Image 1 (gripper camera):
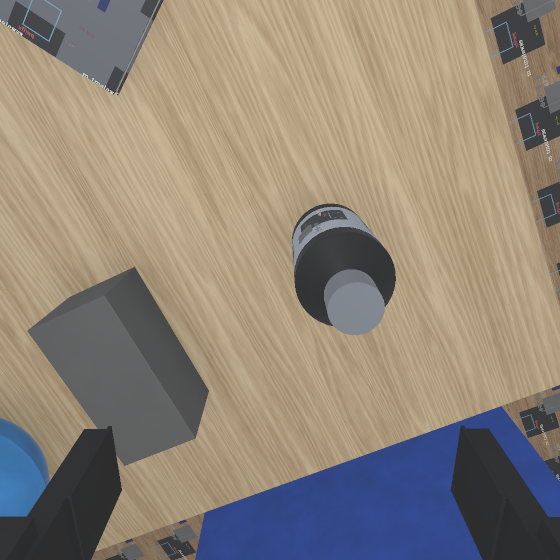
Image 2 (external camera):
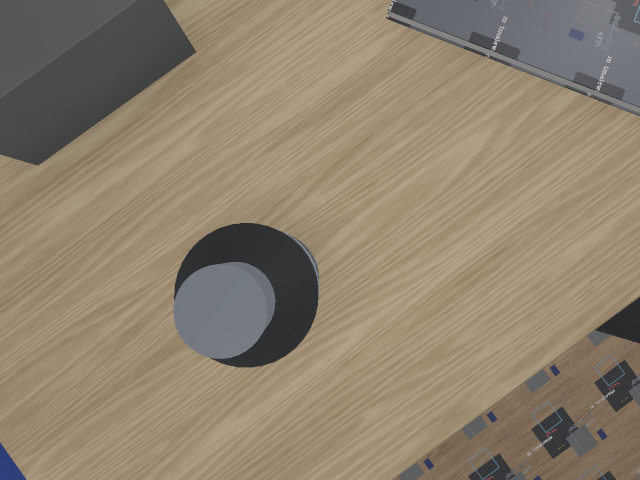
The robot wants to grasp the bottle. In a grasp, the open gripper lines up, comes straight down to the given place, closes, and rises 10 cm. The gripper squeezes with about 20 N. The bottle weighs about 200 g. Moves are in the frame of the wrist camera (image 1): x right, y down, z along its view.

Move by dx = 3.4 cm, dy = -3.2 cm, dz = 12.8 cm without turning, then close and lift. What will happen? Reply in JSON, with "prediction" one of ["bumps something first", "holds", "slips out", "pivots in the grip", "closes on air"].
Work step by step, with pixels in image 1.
Open fingertips: (272, 298) and (421, 297)
Their height above the table: 11.9 cm
Way in: clear.
The fingers overlap it by 1.6 cm from their tips.
Width at the pads: 2.7 cm
Once gripped, the pads press on it head-on.
Weight: about 200 g
Center of mass: (337, 261), 0.1 cm horizontally from the middle of where it's gripped
The pads can hold that.
Answer: {"prediction": "holds"}
